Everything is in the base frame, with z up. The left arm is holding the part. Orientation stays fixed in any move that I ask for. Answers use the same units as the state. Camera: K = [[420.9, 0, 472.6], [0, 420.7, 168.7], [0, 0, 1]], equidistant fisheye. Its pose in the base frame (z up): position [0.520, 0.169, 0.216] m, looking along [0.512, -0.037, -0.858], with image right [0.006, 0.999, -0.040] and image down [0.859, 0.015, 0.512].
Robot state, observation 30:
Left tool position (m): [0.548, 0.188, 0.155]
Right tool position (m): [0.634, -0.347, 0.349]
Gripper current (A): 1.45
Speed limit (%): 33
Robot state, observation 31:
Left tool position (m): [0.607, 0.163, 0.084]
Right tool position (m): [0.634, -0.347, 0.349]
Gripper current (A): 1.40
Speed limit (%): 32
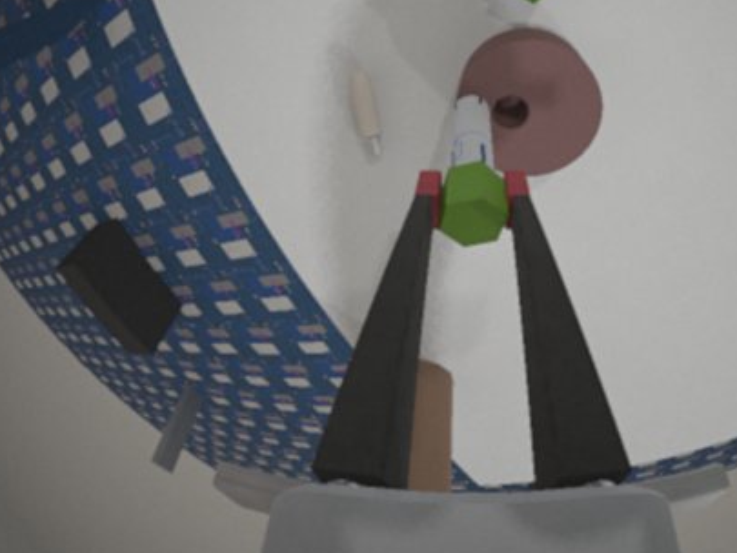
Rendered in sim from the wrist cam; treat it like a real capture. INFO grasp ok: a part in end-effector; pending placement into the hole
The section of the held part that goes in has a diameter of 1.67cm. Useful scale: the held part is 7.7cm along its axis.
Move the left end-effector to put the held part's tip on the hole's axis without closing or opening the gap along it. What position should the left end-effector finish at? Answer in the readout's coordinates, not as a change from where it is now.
[0.609, 0.182, 0.084]
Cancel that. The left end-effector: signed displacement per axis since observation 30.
[0.059, -0.025, -0.071]
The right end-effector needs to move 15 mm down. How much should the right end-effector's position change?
[0.000, 0.000, -0.015]
